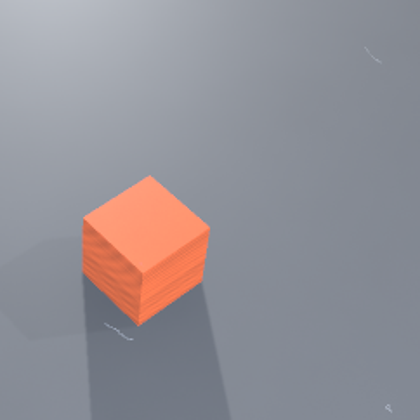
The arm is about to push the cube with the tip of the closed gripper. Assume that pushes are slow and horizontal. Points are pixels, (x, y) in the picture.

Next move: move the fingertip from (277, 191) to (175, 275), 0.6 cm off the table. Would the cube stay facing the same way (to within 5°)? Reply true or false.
false
